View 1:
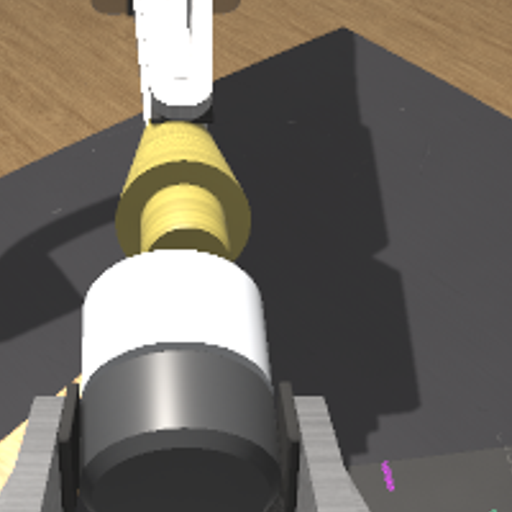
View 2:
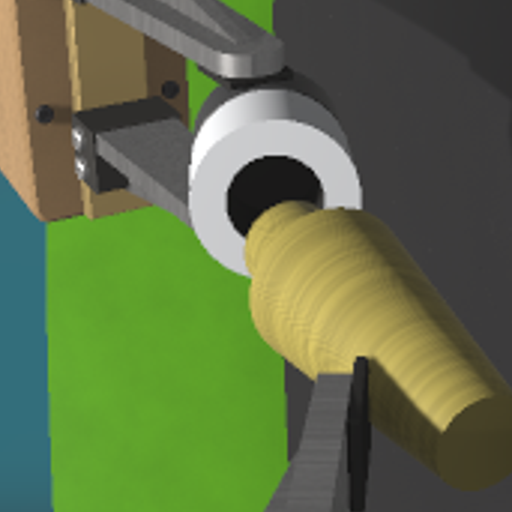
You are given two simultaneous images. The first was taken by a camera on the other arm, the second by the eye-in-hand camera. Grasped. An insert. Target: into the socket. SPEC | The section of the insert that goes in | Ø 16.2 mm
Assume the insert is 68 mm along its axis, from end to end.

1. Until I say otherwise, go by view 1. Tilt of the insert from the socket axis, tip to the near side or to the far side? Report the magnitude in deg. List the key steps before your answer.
Tip at (187, 266)
50 mm back along its center line: (177, 159)
If it were straight, that would be at (177, 97)
The difference has a component of 55.4 px to the far side
At about 3.67 px/mm, that's 55.4 / 3.67 = 15.1 mm
Its rear end leans asin(15.1 / 50) = 18° that way, so its tip points to the near side
So: 18° to the near side
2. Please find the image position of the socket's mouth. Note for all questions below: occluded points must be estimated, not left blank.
(173, 314)
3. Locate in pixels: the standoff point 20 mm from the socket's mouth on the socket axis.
(169, 231)
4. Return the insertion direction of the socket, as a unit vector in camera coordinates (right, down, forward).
[0.04, 0.77, -0.63]
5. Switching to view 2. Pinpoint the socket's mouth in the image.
(275, 201)
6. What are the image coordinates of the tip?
(288, 245)
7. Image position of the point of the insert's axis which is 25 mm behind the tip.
(347, 305)
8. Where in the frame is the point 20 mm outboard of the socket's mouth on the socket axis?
(280, 247)
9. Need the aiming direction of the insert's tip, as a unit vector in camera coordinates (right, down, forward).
[-0.44, -0.43, 0.79]
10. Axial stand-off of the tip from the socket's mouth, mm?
12.5 mm
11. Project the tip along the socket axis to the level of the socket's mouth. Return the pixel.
(284, 216)
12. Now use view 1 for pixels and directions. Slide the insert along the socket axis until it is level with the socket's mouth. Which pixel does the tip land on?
(190, 319)
